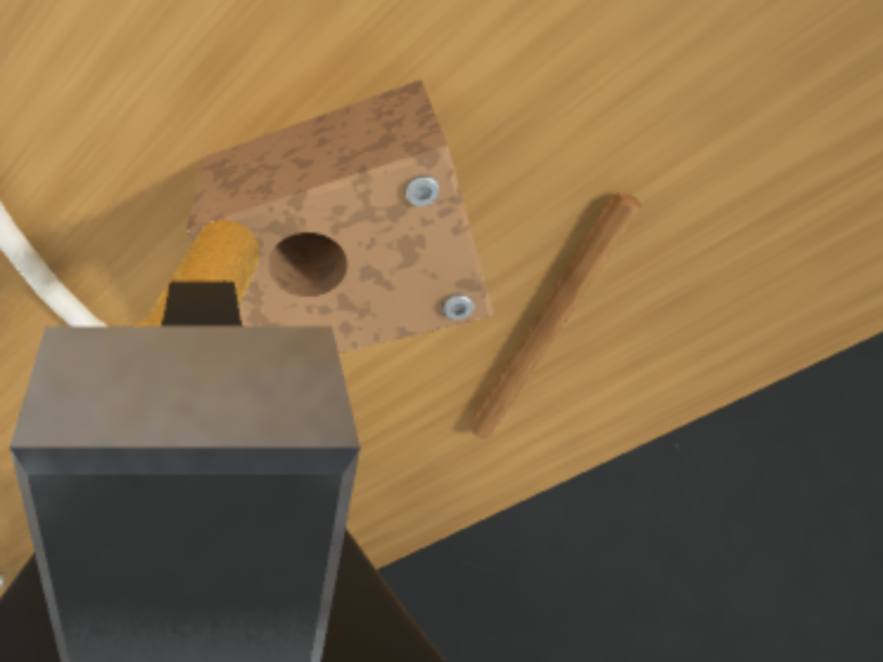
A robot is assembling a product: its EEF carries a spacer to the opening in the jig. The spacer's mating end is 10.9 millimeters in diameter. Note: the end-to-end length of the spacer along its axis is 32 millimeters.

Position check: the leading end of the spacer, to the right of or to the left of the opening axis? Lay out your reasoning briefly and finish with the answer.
Leading end at (228, 248), opening at (307, 265)
Gap along the axis ≈ 4.9 mm
Pushed straight in, it lands at (230, 233)
Its miss has a component of 79.1 px to the left
Scale that way ≈ 5.81 px/mm
Offset = 79.1 / 5.81 = 13.6 mm
Final answer: Left
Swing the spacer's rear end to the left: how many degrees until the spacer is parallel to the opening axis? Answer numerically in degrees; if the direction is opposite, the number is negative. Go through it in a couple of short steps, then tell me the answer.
Leading end at (228, 248)
10 mm back along its center line: (210, 281)
If it were straight, that would be at (222, 284)
The difference has a component of 12.2 px to the left
At about 6.47 px/mm, that's 12.2 / 6.47 = 1.9 mm
Its rear end leans asin(1.9 / 10) = 11° that way, so its leading end points to the right
Final answer: -11
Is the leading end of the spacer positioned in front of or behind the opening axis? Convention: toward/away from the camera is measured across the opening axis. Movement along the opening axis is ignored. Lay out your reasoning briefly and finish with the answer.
Leading end at (228, 248), opening at (307, 265)
Gap along the axis ≈ 4.9 mm
Pushed straight in, it lands at (230, 233)
Its miss has a component of 27.5 px toward the viewer
Scale that way ≈ 4.83 px/mm
Offset = 27.5 / 4.83 = 5.7 mm
Final answer: In front
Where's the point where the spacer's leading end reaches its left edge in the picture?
(196, 243)
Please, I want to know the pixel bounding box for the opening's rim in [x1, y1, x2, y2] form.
[268, 232, 347, 296]
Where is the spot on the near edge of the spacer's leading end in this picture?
(229, 220)
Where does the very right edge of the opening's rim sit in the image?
(347, 268)
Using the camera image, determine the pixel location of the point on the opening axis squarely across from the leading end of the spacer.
(307, 282)
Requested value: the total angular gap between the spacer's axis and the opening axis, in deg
11
